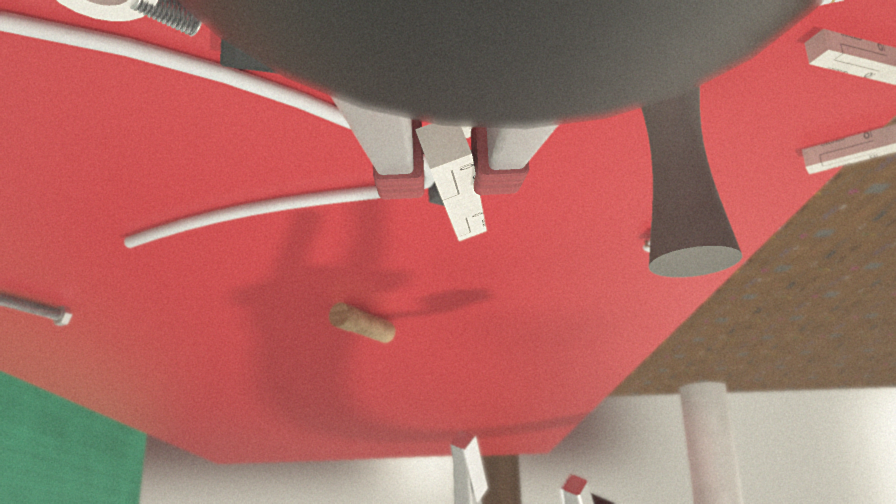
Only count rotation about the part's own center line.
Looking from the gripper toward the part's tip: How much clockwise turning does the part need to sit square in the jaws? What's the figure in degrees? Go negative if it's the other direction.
16.8
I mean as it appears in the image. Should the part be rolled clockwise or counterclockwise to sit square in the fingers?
Clockwise
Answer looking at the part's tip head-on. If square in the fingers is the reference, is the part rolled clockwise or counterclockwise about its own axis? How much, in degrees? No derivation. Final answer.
16.8° clockwise
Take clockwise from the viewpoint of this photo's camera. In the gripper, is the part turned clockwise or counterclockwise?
Counterclockwise
